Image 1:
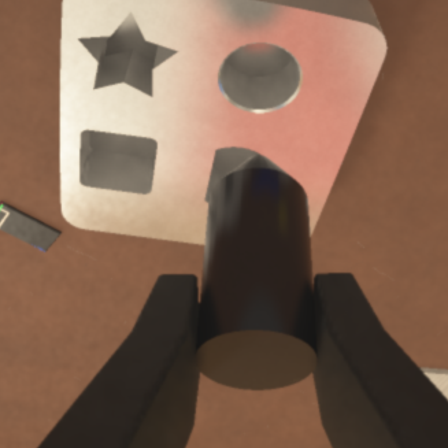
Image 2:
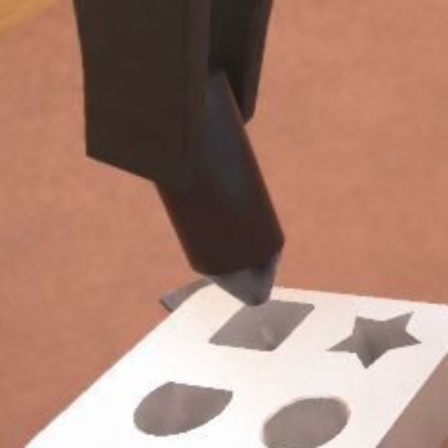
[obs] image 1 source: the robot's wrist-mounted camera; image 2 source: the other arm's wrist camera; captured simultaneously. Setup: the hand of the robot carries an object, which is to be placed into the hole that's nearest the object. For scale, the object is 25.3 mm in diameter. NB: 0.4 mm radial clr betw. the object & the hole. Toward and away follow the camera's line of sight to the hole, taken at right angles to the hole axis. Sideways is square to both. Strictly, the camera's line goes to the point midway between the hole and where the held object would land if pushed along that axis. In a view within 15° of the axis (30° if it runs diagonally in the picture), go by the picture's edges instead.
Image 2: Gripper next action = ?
Move the object 1 mm left and 1 mm toward the camera. Then guide it straight in.
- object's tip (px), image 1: [258, 164]
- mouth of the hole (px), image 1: [260, 78]
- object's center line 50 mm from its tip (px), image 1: [256, 320]
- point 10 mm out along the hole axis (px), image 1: [261, 96]
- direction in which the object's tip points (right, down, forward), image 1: [0.02, -0.77, 0.64]
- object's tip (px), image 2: [257, 299]
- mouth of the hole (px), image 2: [304, 422]
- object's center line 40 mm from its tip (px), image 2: [201, 161]
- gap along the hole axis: 43 mm
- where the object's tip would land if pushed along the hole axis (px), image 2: [306, 419]
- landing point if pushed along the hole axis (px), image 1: [256, 78]
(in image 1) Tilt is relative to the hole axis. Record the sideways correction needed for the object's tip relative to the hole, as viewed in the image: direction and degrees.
Left, 1.7°
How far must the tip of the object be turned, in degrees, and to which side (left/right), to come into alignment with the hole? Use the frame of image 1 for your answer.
1.7 degrees, left
